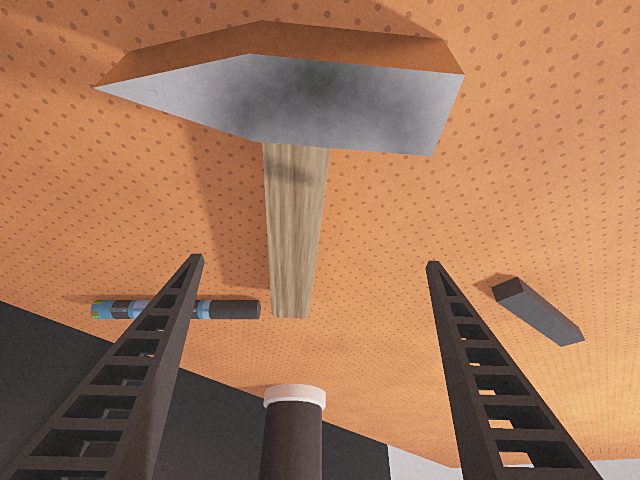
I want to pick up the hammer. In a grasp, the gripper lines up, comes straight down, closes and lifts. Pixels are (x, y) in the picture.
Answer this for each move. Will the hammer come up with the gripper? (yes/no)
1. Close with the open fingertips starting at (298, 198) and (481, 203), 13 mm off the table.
no
